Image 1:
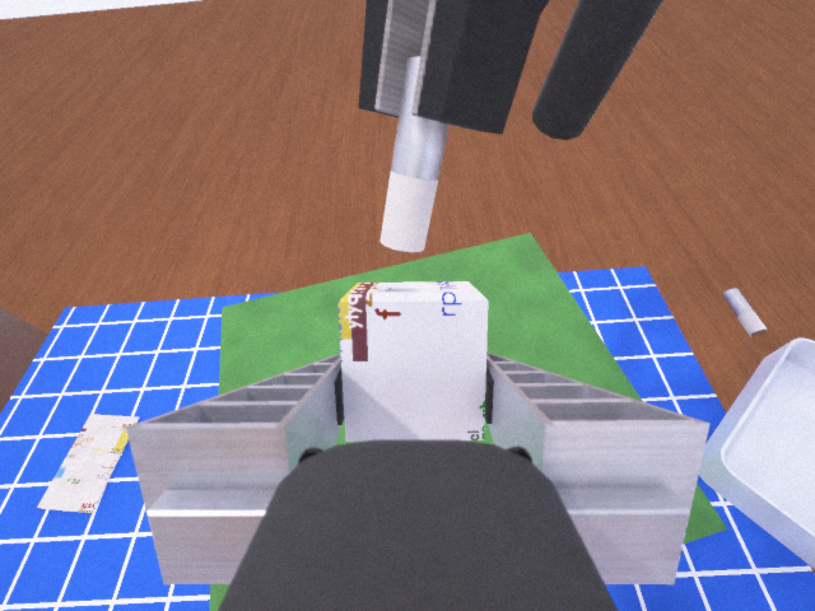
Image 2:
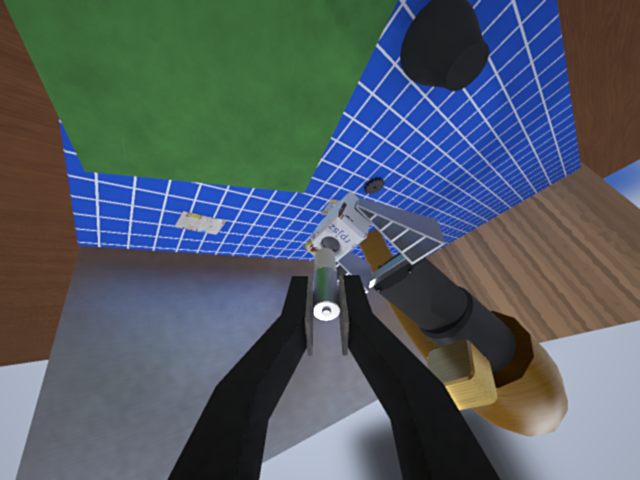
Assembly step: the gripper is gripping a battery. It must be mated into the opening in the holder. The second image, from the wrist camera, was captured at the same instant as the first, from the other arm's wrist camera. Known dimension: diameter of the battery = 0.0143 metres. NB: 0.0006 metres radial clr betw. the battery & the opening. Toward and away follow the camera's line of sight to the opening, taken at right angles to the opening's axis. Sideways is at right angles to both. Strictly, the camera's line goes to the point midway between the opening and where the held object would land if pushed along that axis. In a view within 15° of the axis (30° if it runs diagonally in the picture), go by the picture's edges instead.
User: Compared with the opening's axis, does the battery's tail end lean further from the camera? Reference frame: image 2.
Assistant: no
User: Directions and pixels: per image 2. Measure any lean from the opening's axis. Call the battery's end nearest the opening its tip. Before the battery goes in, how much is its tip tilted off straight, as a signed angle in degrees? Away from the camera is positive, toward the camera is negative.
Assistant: +7.0°
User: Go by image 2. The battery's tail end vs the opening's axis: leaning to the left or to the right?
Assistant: right
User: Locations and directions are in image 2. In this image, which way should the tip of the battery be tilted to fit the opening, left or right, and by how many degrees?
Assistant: Right, 15.6 degrees
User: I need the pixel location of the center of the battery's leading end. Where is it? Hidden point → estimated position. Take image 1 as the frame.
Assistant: x=402, y=245
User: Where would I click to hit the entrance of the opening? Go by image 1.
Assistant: x=402, y=287
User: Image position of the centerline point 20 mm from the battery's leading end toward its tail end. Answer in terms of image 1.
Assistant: x=413, y=181
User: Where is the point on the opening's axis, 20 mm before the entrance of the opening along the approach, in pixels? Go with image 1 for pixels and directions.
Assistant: x=401, y=224
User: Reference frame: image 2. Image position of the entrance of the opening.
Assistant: x=329, y=246
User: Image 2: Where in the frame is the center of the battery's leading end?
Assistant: x=324, y=256
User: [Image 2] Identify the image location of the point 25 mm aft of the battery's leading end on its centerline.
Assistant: x=325, y=279
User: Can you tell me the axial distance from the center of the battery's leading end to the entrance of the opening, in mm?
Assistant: 13.4 mm
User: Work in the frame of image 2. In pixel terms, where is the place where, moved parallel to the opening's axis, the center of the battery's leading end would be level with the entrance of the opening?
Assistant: x=329, y=246
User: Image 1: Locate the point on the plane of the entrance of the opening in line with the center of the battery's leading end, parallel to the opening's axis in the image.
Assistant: x=402, y=287
